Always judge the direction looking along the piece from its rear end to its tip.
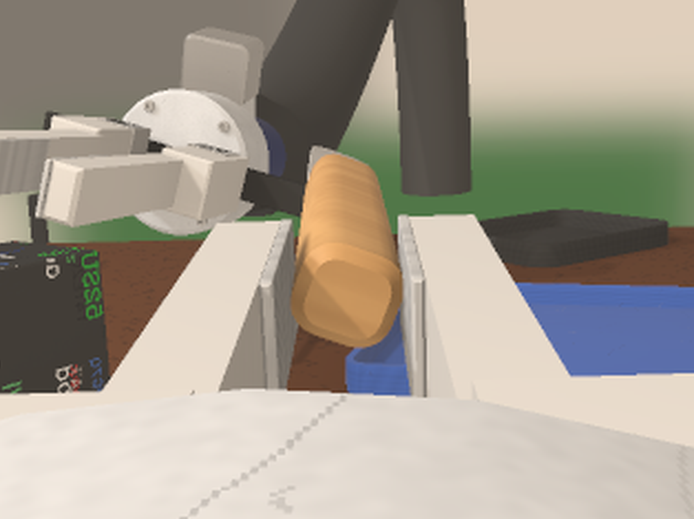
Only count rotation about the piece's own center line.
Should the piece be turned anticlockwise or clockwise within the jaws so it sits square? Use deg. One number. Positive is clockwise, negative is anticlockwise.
-22
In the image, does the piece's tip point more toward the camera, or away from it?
Away
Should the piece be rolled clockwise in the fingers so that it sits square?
No
